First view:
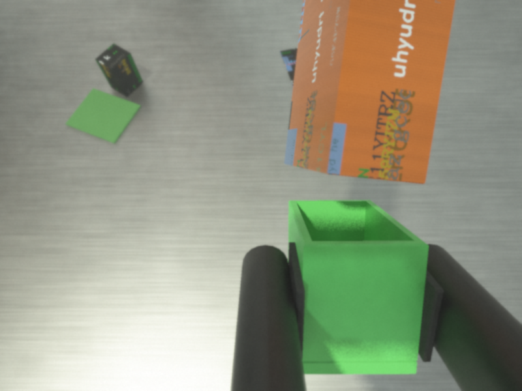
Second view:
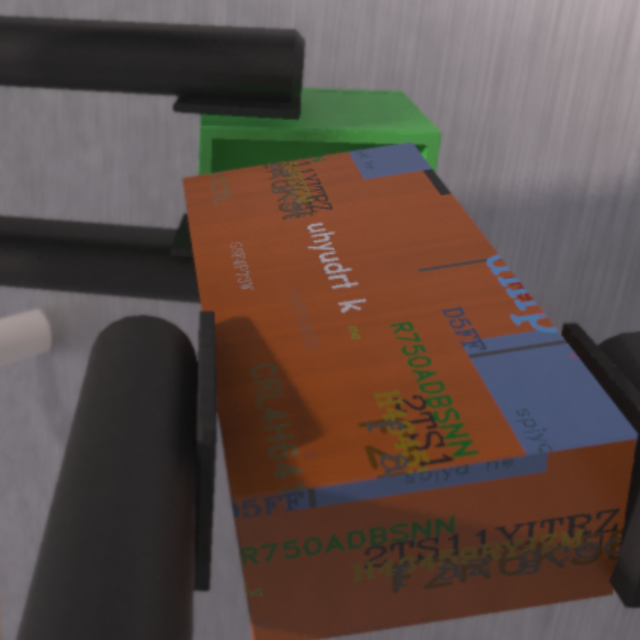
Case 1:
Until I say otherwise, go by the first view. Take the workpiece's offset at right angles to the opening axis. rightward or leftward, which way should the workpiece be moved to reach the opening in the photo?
rightward
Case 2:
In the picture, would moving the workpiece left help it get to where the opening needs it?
No
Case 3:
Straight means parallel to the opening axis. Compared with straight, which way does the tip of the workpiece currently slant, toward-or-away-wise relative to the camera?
Toward the camera
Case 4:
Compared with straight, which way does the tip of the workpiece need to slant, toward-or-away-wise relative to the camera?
Away from the camera
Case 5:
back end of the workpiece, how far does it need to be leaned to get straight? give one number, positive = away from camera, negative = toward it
-7°
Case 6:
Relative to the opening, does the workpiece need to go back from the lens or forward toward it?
Back from the lens, 4.1 mm.
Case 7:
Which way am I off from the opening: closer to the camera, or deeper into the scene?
Closer to the camera.
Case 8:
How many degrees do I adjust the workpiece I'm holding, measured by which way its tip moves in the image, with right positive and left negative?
5°
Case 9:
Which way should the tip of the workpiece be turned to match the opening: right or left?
Right
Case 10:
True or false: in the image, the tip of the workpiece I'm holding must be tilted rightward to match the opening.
True
